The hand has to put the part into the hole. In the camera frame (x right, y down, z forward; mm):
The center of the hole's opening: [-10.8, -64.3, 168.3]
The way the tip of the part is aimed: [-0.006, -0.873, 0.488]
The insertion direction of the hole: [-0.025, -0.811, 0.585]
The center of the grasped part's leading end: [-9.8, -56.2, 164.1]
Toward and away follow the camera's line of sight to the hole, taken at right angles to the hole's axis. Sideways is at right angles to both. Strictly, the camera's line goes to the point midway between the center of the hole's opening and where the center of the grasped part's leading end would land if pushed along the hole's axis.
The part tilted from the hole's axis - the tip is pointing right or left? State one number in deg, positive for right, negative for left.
0.6
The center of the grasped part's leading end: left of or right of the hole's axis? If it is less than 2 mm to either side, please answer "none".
none
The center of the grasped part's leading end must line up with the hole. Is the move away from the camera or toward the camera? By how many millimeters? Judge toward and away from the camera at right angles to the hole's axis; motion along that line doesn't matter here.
1.2 mm toward
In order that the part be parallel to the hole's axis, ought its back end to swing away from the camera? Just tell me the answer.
no
